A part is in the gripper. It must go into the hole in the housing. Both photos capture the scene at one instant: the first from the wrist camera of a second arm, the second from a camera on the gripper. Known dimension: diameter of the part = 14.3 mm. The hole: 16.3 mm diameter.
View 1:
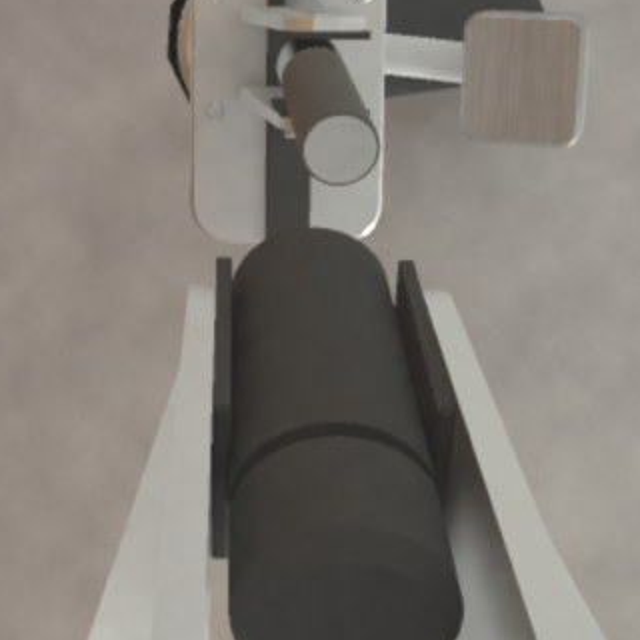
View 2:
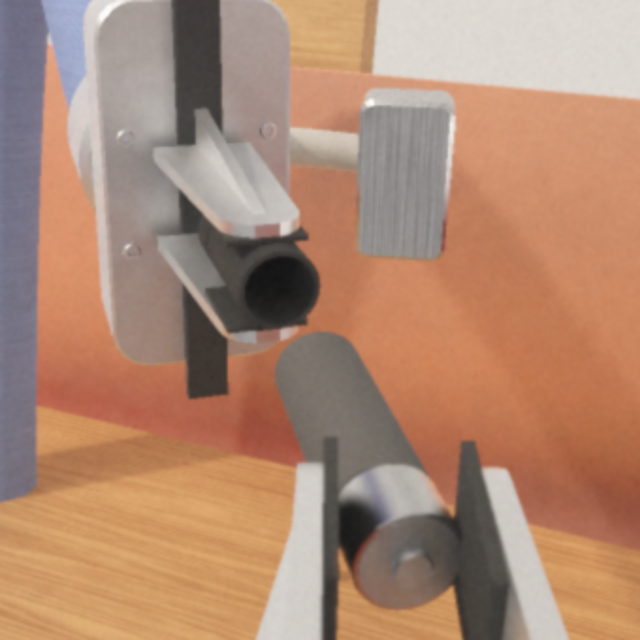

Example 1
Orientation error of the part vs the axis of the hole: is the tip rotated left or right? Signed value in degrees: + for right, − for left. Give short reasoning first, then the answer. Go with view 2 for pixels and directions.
Tip at (317, 369)
50 mm back along its center line: (410, 564)
If it were straight, that would be at (440, 545)
The difference has a component of 29.0 px left
At about 7.96 px/mm, that's 29.0 / 7.96 = 3.6 mm
Its back end leans asin(3.6 / 50) = 4° that way, so its tip points right
So: 4
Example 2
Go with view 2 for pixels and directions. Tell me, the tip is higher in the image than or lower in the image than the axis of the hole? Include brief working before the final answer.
Tip at (317, 369), hole at (280, 290)
Gap along the axis ≈ 60.8 mm
Pushed straight in, it lands at (234, 252)
Its miss has a component of 42.1 px toward the top of the picture
Scale that way ≈ 4.29 px/mm
Offset = 42.1 / 4.29 = 9.8 mm
So: Higher
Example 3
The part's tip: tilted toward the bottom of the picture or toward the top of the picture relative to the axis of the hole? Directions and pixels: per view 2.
Up
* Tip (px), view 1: (340, 149)
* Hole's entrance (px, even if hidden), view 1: (309, 293)
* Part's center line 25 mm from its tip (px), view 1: (323, 102)
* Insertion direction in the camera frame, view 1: [-0.03, 0.40, -0.92]
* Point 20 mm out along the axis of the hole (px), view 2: (305, 324)
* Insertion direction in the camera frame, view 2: [-0.28, -0.36, 0.89]
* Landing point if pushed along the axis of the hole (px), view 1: (384, 364)
